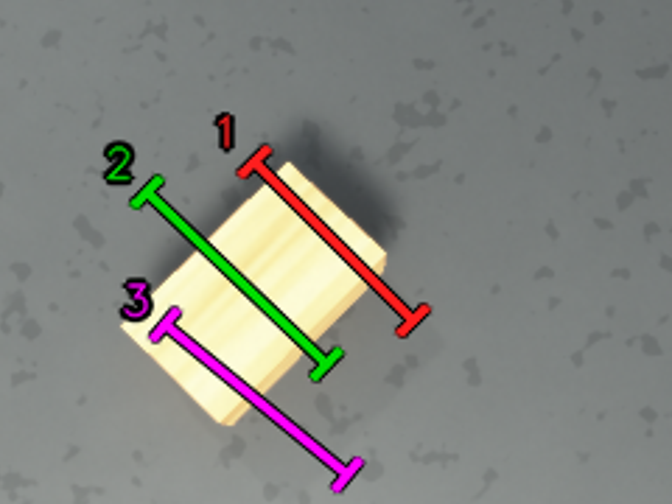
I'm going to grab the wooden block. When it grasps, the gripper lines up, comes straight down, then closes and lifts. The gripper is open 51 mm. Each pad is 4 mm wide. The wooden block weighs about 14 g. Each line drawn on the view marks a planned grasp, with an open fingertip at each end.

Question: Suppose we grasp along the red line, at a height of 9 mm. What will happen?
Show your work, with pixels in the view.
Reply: Open fingertips: [254, 161] and [413, 320]
Way in: clear.
The fingers overlap it by 7 mm from their tips.
Width at the pads: 29 mm
Once gripped, the pads press on it head-on.
Weight: about 14 g
Center of mass: [259, 297], 21 mm horizontally from the middle of where it's gripped
The pads can hold that.
Answer: It's held firmly, and lifts cleanly.
